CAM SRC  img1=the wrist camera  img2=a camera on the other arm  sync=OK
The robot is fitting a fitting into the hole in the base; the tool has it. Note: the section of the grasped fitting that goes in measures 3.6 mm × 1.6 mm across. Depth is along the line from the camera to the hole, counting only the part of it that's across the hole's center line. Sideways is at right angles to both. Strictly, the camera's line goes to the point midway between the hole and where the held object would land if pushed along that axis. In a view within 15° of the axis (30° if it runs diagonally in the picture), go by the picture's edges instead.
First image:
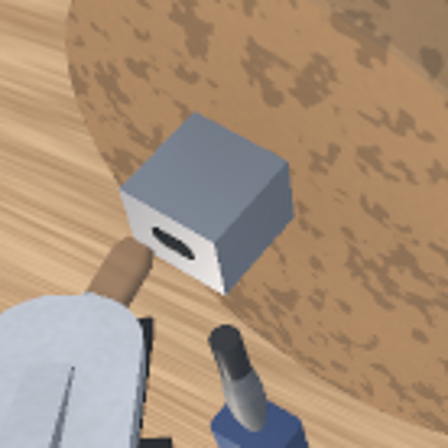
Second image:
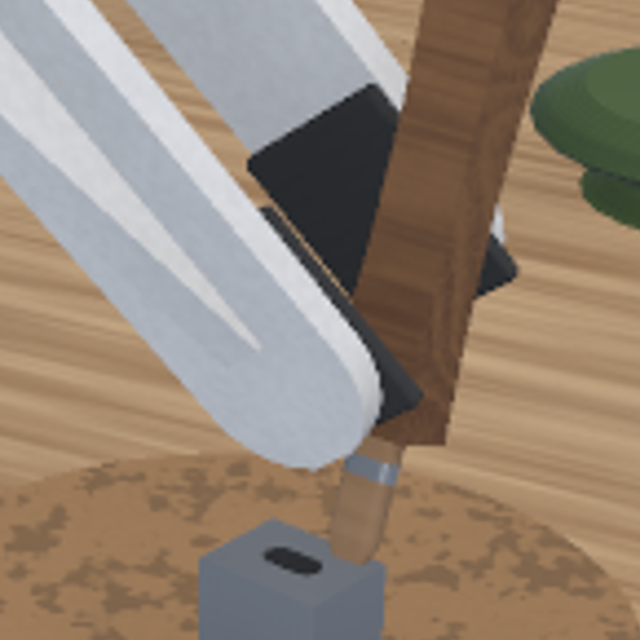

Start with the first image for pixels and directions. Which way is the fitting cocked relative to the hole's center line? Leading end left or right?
Left
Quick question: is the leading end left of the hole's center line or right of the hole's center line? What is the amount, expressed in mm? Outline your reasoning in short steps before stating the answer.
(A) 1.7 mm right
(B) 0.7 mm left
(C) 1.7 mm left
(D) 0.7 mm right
Leading end at [141, 243], hole at [173, 243]
Gap along the axis ≈ 0.6 mm
Pushed straight in, it lands at [146, 238]
Its miss has a component of 23.5 px left
Scale that way ≈ 13.52 px/mm
Offset = 23.5 / 13.52 = 1.7 mm
So: C
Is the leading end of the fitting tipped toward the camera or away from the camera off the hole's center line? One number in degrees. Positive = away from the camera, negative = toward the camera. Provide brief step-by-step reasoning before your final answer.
If it were straight, the fitting would be seen about 69° from end-on
It's seen about 87° from end-on
Its rear end leans 87 - 69 = 18° away from the camera, so its leading end points toward the camera
So: -18
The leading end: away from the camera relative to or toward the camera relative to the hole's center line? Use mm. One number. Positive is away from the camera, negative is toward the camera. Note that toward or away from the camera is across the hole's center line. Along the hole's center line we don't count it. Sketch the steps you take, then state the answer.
The first image: leading end at [141, 243], hole at [173, 243]
The second image: leading end at [348, 559], hole at [292, 561]
Let g be the gap along the axis, d the offset away from the first image's camera, and s the offset to the right in the first image
s ≈ -1.7 mm
In the first image it looks 1.6 mm out along the axis: 0.93 g + 0.37 d = 1.6
In the second image it looks 3.3 mm across the axis (right is positive): 0.93 d - 0.35 s = 3.3
Solving: g = 0.6 mm, d = 2.9 mm
So: 2.9
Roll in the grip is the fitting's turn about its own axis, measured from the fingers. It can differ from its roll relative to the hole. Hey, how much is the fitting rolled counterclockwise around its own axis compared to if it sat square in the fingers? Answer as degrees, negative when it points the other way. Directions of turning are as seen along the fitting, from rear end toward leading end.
-12
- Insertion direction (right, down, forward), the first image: [0.56, -0.71, 0.42]
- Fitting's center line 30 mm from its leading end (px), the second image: [476, 52]
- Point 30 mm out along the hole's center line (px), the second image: [308, 72]
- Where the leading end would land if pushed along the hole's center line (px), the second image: [348, 567]
